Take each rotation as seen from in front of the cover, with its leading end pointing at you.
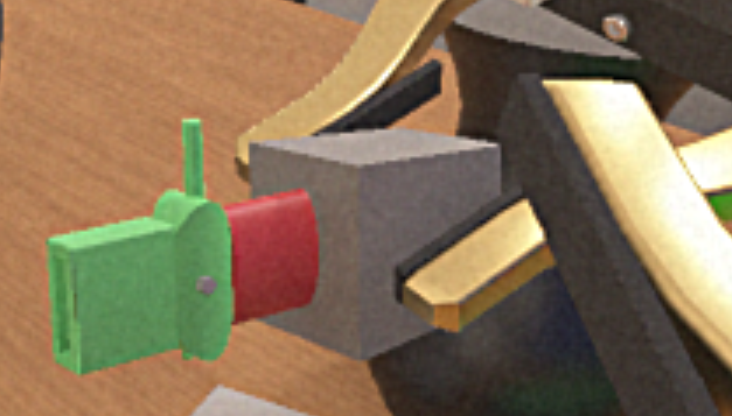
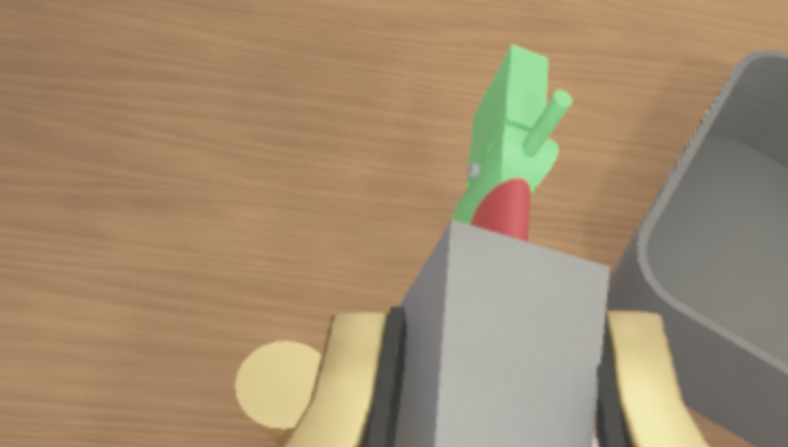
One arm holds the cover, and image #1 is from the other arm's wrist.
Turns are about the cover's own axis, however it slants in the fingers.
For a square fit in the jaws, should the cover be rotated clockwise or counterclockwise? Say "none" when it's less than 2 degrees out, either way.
Clockwise
